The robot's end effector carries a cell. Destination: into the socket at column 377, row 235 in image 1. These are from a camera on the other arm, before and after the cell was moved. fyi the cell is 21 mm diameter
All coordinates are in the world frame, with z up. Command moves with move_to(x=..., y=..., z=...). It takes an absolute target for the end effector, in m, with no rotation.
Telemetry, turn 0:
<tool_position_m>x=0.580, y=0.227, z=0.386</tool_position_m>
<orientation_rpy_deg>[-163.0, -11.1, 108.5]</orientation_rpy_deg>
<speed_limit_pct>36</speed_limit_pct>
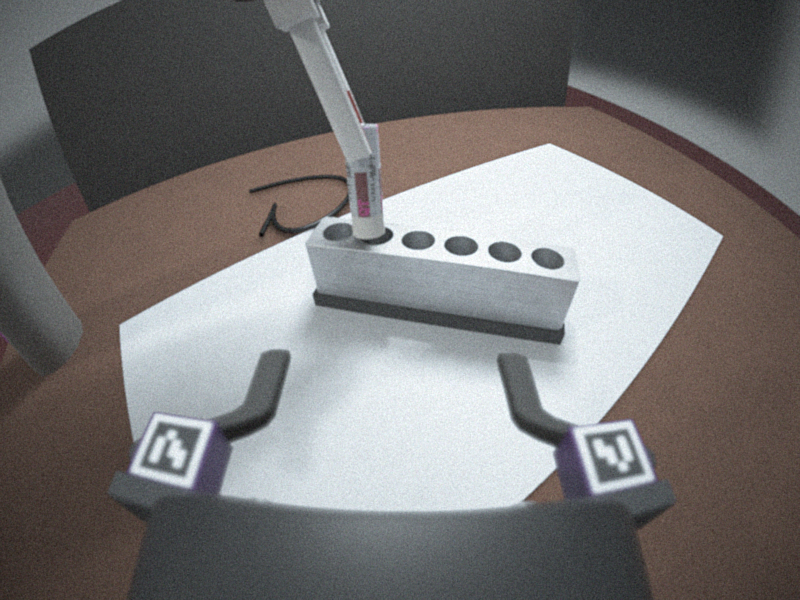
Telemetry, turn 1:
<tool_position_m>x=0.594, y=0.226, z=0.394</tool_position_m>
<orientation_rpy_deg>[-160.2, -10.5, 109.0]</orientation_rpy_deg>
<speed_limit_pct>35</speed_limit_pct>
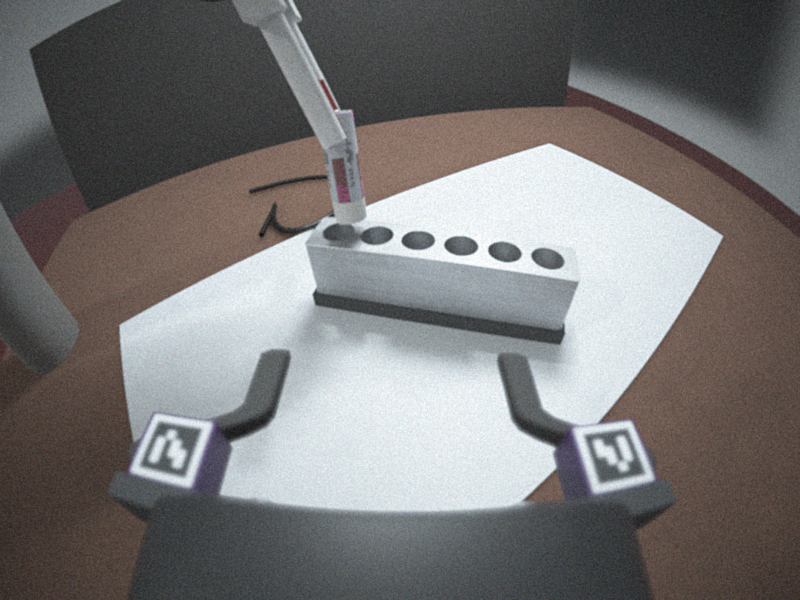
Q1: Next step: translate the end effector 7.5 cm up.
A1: move_to(x=0.594, y=0.226, z=0.469)

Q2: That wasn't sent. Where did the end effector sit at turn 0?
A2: x=0.580, y=0.227, z=0.386
